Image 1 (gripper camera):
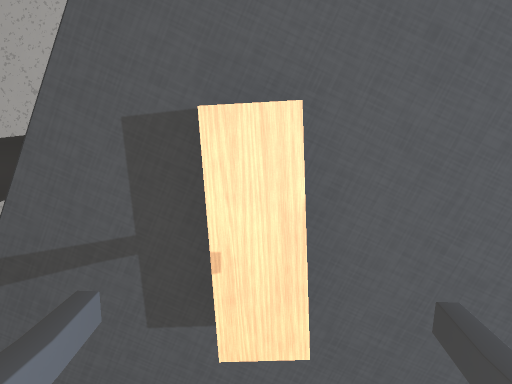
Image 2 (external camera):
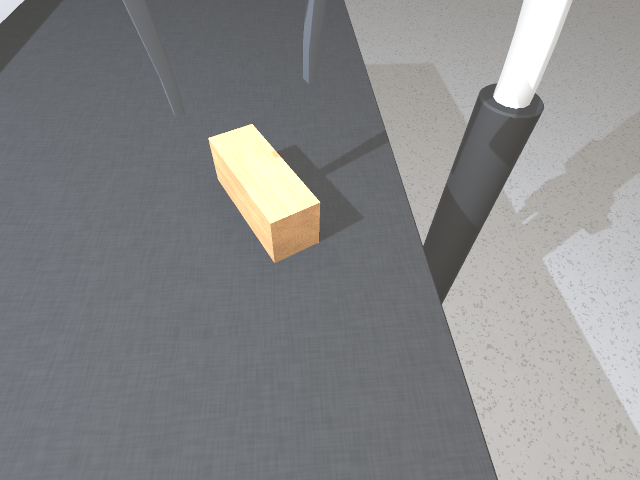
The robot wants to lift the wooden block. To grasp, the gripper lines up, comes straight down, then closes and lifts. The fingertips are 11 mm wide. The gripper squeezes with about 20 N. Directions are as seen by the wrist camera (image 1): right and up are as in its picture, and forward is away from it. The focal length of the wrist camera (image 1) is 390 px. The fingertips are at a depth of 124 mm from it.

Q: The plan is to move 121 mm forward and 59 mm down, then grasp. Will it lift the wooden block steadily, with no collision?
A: No
